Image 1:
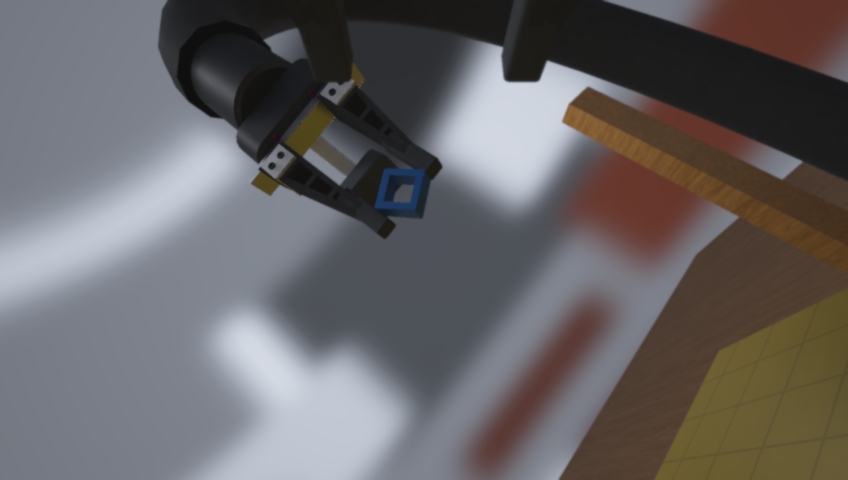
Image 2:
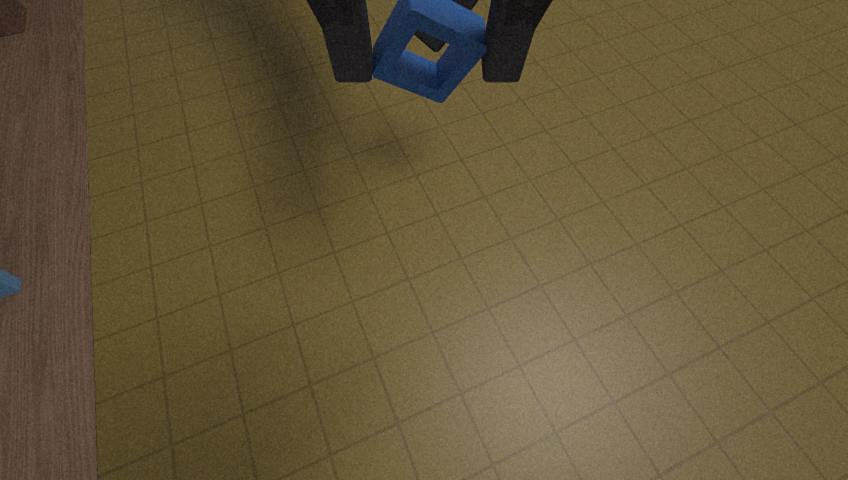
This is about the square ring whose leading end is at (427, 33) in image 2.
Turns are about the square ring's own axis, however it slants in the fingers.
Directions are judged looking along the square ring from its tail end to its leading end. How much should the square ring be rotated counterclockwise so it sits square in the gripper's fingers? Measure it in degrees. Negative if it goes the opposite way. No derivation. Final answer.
29

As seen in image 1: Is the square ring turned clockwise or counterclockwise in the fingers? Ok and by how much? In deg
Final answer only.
Counterclockwise, 29°

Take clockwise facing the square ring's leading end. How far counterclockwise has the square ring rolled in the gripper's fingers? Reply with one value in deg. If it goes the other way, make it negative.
29

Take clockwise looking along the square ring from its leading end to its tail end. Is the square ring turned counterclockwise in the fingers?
Yes
